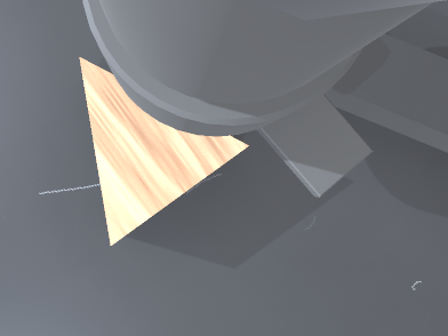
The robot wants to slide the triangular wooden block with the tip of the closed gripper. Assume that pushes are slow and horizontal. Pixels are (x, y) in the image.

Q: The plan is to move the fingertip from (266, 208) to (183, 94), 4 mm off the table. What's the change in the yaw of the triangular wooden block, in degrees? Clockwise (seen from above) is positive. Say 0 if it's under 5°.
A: -57
